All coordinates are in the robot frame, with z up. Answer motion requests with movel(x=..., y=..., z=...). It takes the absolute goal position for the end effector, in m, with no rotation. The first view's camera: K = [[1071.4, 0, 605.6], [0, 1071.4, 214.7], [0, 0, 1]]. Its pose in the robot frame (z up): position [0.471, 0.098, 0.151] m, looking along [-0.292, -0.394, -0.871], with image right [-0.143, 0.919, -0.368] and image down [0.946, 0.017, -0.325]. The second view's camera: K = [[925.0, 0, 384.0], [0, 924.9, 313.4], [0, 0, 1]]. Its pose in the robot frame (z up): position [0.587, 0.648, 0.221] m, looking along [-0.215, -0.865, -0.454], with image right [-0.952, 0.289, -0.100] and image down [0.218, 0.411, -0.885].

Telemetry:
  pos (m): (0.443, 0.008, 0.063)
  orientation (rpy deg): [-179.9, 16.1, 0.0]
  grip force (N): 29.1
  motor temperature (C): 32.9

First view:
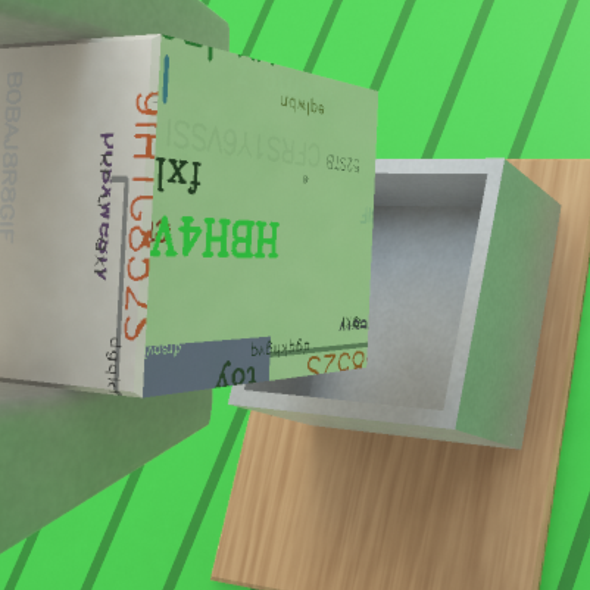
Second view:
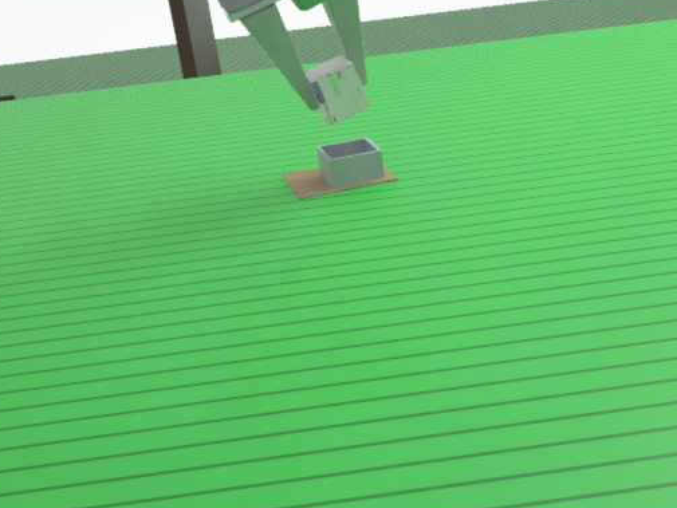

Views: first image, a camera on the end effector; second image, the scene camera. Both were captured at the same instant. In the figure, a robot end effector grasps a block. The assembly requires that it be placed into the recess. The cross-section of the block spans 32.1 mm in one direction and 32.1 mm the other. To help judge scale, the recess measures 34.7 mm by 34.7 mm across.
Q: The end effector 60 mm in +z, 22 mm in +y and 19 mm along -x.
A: movel(x=0.424, y=0.030, z=0.123)
